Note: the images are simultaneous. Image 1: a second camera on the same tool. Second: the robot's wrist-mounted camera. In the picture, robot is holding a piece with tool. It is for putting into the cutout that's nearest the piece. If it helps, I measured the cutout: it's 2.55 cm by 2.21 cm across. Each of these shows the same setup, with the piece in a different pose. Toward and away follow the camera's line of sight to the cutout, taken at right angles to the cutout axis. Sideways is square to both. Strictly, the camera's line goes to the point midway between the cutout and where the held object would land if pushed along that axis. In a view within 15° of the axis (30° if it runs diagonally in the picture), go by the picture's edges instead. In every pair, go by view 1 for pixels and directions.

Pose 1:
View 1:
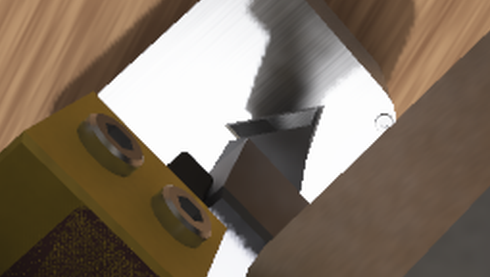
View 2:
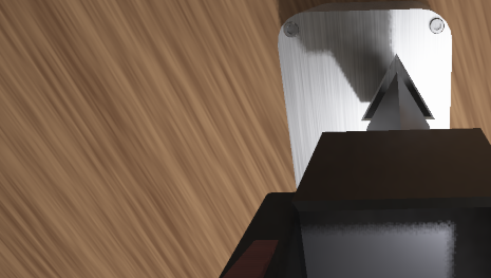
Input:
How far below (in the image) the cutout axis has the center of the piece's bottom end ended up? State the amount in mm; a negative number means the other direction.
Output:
0.0
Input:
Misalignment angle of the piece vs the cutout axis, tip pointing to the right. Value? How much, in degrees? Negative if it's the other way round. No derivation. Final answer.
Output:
0
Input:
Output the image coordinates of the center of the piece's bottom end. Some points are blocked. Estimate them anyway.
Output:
(276, 155)
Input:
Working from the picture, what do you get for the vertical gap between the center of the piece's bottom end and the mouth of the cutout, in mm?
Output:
13.2

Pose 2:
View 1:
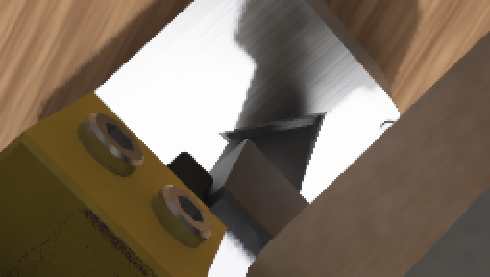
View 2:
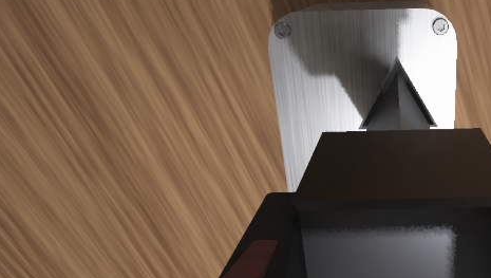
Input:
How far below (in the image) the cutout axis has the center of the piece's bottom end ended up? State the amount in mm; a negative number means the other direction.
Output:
0.6
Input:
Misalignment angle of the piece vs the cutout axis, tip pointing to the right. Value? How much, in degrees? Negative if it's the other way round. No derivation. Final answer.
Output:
0
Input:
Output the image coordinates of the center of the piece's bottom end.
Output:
(276, 155)
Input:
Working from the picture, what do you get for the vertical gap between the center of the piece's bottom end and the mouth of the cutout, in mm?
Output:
0.4

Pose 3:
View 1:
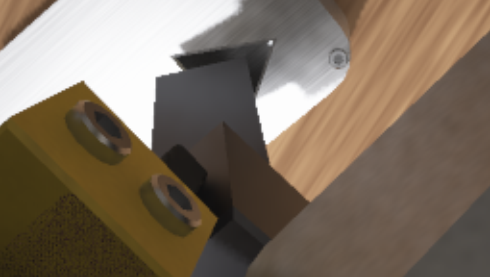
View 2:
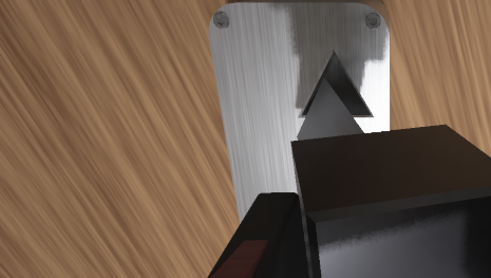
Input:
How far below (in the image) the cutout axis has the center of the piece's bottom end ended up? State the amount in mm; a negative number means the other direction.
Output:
1.1
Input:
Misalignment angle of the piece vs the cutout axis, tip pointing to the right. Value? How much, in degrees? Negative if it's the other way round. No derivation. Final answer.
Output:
-10
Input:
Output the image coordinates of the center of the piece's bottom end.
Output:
(207, 89)
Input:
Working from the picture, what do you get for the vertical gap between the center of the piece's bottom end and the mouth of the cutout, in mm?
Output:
11.4

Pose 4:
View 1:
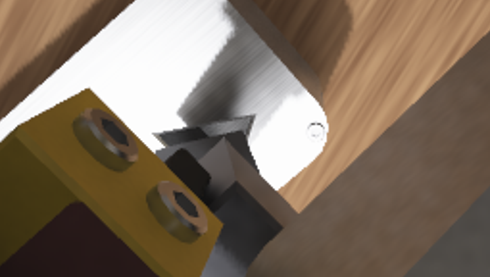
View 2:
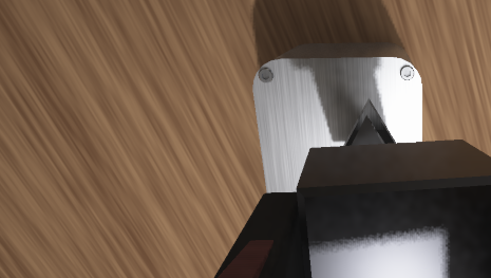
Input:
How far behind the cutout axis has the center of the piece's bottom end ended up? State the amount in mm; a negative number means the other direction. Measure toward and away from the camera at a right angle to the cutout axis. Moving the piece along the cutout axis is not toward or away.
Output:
-0.6
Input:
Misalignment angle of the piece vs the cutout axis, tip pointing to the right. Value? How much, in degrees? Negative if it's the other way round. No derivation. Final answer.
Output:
-7
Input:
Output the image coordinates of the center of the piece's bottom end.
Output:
(205, 162)
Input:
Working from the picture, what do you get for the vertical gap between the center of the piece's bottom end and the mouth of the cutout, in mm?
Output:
13.3
